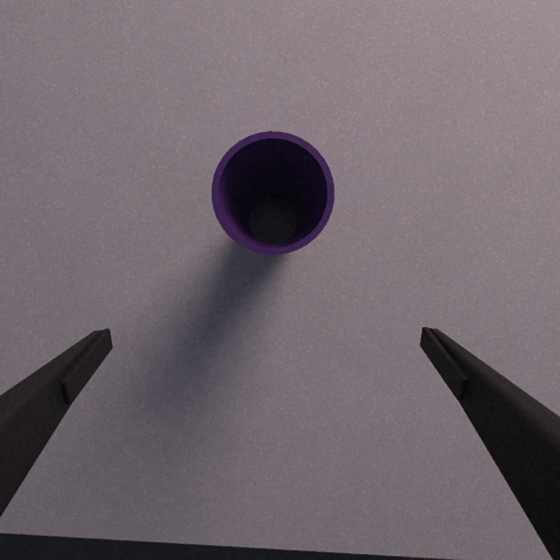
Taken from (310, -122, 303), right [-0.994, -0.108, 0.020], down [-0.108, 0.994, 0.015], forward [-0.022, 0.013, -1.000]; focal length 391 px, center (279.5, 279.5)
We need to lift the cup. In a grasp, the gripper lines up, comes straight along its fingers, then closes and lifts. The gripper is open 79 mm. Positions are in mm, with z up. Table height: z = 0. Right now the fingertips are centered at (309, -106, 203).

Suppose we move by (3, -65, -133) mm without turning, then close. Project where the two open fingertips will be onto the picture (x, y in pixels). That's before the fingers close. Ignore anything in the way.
(210, 192) and (343, 192)

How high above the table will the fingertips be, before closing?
71 mm

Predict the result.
It's held firmly, and lifts cleanly.

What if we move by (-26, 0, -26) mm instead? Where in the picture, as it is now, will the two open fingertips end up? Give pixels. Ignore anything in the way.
(225, 333) and (468, 331)

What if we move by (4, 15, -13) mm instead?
(110, 380) and (385, 378)

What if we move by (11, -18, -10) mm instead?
(92, 263) and (376, 262)

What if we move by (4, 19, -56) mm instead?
(156, 362) and (353, 360)

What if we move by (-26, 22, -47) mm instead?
(227, 383) and (435, 381)

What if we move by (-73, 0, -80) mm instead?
(341, 326) and (510, 325)
